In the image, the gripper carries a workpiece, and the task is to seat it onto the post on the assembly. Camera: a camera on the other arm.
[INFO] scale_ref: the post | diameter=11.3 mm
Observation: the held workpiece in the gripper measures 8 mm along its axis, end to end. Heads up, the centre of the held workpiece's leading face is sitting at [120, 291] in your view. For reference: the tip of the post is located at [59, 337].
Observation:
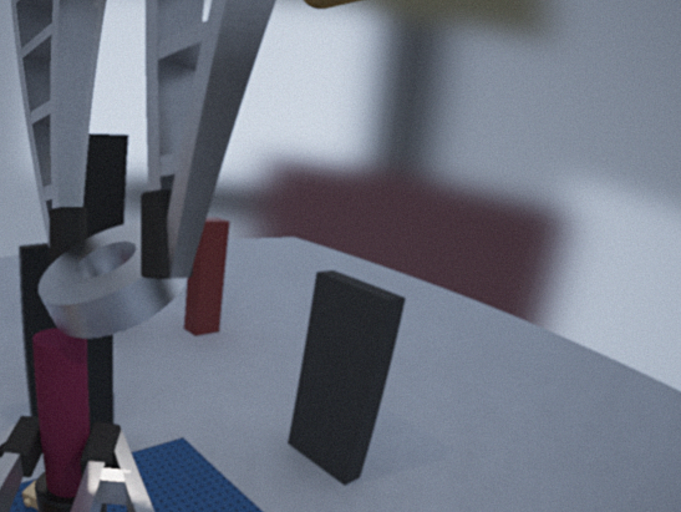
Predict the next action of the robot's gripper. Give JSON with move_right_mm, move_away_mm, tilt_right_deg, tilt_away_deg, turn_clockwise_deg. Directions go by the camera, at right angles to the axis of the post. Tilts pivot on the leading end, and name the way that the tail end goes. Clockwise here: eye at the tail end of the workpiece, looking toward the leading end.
{"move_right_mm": -12.6, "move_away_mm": -1.1, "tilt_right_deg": 24, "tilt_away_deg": 13, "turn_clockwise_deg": 0}
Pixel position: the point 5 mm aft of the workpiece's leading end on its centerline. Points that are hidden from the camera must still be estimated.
[111, 271]
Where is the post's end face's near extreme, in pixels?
[58, 347]
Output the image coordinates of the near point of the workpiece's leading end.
[131, 328]
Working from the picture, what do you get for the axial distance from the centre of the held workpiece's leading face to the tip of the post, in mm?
9 mm
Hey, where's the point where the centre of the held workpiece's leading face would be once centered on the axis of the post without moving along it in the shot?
[58, 293]
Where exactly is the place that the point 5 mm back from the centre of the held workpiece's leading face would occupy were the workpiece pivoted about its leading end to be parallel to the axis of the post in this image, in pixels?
[121, 267]
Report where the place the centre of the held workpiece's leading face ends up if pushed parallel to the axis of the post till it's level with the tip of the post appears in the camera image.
[119, 334]
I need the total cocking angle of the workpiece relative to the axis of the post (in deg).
27°
